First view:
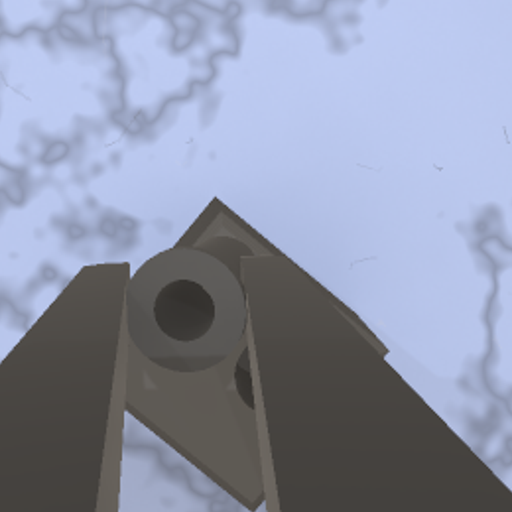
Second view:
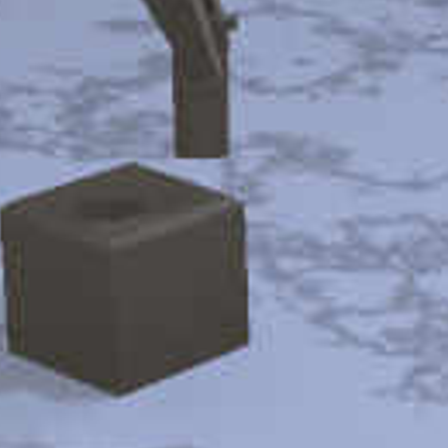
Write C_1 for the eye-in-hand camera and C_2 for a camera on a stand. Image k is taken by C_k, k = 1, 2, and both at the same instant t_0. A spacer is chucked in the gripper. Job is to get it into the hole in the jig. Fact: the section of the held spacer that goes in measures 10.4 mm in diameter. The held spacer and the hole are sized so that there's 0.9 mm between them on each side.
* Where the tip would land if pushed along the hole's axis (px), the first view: (220, 264)

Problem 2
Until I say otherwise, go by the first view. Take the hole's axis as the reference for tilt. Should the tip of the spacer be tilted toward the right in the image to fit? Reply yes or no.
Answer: no

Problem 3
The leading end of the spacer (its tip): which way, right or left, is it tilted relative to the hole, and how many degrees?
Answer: Right, 12°

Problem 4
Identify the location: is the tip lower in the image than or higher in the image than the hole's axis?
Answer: Higher

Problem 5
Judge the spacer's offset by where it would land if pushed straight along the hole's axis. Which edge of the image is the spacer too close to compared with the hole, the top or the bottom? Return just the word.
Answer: top
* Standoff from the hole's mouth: 8.2 mm
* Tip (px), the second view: (202, 155)
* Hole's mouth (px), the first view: (275, 375)
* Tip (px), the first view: (222, 273)
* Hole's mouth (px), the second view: (109, 209)
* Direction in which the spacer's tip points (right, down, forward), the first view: [0.17, -0.05, 0.98]
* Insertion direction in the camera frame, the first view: [-0.04, -0.04, 1.00]
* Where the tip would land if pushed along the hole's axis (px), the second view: (203, 195)

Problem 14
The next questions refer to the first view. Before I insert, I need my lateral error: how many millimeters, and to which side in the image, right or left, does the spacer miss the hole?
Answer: 8.2 mm, left

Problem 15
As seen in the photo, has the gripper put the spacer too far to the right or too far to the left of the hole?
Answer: It has put it too far to the left.
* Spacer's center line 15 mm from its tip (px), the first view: (202, 292)
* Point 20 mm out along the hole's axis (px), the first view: (289, 415)
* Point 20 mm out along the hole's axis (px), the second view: (103, 109)

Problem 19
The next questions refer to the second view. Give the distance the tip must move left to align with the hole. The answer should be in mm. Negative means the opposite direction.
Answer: +17.7

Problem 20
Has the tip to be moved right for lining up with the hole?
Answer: No
